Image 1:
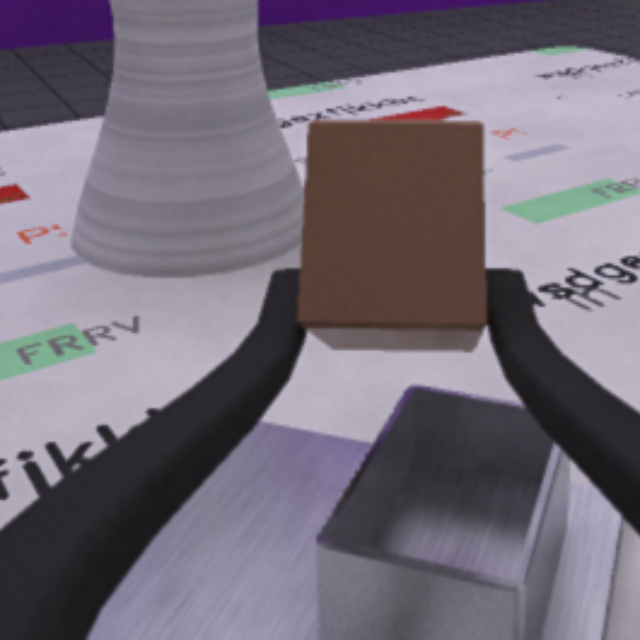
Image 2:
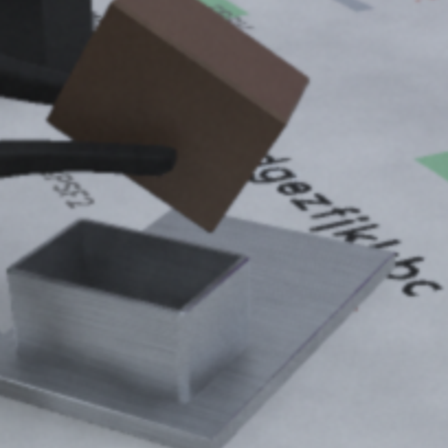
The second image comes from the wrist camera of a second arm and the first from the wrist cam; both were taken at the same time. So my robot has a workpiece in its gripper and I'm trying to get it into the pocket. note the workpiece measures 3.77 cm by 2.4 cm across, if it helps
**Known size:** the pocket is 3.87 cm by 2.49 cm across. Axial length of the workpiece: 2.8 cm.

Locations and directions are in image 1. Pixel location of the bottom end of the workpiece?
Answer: (397, 341)
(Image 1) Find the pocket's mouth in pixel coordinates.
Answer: (456, 469)
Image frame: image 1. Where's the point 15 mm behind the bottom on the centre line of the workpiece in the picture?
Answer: (399, 237)
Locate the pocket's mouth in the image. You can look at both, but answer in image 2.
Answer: (127, 262)
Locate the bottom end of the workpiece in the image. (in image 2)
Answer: (144, 156)
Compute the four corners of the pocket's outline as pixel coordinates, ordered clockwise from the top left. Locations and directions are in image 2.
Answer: (12, 268), (81, 219), (242, 256), (179, 310)
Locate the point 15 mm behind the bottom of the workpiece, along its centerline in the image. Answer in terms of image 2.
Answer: (182, 95)
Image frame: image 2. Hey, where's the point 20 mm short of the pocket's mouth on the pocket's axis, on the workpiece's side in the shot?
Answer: (121, 167)
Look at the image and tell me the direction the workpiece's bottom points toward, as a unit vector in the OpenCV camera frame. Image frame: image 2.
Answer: [-0.49, 0.62, 0.61]
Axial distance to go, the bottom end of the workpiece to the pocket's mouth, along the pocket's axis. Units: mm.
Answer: 18.9 mm
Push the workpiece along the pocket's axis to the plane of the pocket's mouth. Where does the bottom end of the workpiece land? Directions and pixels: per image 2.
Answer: (149, 244)
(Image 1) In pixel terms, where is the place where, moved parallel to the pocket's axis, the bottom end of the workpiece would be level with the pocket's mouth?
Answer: (397, 459)
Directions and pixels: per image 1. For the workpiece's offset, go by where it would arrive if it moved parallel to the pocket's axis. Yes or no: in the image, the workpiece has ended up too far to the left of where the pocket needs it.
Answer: Yes
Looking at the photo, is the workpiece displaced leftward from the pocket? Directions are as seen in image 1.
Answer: Yes
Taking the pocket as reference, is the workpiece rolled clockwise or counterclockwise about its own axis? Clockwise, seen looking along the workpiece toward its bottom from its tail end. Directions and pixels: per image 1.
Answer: counterclockwise
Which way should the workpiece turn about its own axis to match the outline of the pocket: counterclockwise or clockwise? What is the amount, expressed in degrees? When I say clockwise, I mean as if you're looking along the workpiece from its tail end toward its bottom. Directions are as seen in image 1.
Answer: 16° clockwise
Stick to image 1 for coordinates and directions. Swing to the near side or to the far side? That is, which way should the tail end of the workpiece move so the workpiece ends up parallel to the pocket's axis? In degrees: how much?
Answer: 33° to the near side
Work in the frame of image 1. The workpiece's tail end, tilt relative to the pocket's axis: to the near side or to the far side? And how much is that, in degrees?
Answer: 33° to the far side
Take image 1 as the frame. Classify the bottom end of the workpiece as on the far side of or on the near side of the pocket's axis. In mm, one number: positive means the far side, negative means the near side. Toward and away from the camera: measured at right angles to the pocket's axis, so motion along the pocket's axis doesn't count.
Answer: 2.2
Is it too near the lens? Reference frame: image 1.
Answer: No
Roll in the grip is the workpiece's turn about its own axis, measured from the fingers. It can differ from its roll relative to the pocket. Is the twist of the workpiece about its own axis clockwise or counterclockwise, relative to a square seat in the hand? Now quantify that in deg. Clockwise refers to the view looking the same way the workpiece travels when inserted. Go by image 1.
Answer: 2° clockwise
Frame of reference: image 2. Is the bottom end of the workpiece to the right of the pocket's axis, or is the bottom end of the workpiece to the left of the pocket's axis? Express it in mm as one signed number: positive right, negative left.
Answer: 4.6
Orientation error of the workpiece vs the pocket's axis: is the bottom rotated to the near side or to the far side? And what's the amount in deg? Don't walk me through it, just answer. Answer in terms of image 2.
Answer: 10° to the far side
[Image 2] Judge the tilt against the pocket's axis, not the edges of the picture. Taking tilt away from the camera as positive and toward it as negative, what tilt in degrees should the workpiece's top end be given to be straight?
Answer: +10°
